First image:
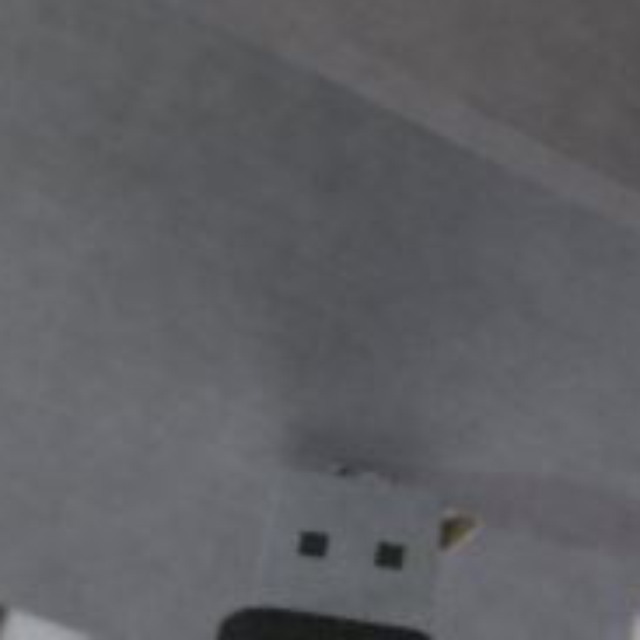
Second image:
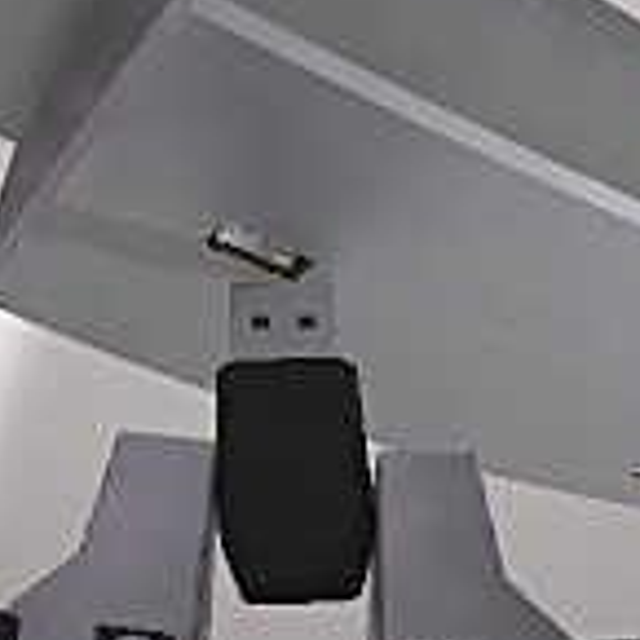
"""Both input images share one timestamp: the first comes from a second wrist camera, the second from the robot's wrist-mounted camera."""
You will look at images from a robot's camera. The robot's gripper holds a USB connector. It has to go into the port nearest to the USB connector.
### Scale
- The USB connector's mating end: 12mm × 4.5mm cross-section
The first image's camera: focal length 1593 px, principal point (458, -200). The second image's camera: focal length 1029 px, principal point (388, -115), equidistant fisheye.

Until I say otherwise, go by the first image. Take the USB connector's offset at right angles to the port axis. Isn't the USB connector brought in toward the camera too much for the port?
Yes

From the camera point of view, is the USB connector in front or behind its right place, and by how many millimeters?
In front, 4.8 mm

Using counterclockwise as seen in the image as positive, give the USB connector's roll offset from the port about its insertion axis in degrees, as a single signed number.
29.7

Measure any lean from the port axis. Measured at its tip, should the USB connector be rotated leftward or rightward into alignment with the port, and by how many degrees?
Leftward, 6.3°

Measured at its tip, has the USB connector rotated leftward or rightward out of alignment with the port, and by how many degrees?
Rightward, 6.3°

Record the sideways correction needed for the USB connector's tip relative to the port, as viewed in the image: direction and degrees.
Left, 6.3°

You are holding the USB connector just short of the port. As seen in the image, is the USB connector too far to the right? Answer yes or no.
No

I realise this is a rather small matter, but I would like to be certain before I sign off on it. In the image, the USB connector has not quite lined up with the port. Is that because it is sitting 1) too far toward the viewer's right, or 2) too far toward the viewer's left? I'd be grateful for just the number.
2
